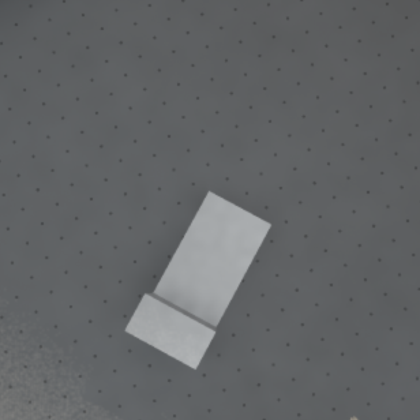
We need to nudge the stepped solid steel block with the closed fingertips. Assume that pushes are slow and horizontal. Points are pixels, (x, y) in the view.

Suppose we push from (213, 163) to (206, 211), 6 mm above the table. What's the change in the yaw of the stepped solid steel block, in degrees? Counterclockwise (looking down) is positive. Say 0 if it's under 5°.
0

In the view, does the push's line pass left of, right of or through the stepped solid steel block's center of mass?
Through it

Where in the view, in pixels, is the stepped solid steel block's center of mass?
(190, 298)

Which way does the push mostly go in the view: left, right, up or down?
down
